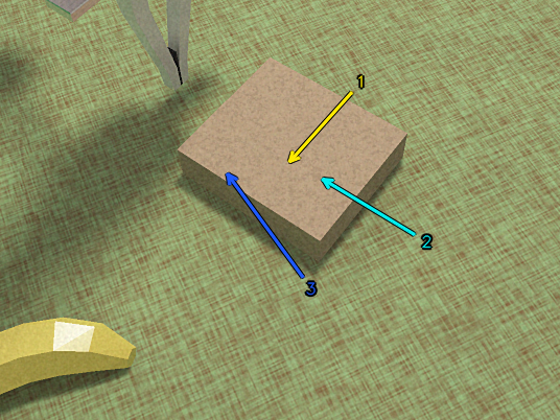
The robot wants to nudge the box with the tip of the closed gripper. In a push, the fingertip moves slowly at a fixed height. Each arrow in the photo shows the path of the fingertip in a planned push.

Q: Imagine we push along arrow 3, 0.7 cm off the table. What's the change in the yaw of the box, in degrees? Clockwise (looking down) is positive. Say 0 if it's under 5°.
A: 10

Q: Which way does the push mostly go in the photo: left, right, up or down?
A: up

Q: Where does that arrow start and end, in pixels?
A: From (302, 276) to (227, 174)
